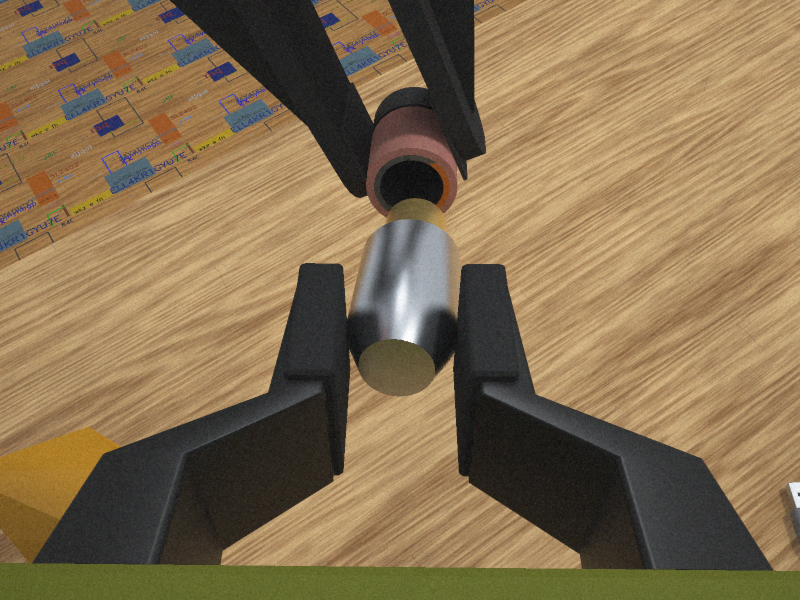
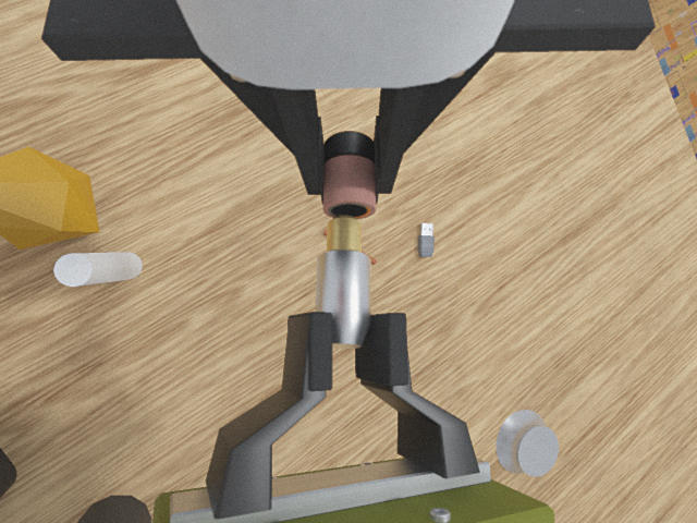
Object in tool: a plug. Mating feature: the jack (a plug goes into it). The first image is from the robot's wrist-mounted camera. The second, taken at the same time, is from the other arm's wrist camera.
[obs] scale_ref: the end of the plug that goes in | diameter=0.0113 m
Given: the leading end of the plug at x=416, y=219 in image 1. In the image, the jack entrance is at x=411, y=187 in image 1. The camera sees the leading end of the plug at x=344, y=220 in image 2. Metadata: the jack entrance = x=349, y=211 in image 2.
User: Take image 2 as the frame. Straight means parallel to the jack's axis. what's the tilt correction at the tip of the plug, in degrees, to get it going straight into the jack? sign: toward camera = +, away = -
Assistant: +6°
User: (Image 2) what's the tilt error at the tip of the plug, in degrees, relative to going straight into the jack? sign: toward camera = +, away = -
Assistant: -6°
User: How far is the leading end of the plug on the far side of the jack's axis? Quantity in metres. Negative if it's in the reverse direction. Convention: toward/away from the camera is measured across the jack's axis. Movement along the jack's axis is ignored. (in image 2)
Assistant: 0.007
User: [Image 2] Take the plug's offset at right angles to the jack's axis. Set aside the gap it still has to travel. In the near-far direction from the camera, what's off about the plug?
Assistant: It's too far from the camera.
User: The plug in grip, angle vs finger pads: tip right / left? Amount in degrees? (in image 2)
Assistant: 5° right
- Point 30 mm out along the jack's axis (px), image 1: x=406, y=297
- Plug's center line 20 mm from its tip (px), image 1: x=408, y=282
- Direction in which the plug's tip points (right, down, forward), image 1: [0.10, -0.60, 0.79]
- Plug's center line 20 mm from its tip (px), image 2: x=343, y=277
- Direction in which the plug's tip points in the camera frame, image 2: [0.01, -0.94, 0.33]
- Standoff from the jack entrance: 0.001 m
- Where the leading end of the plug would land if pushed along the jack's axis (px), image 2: x=344, y=218
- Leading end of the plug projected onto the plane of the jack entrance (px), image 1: x=416, y=217
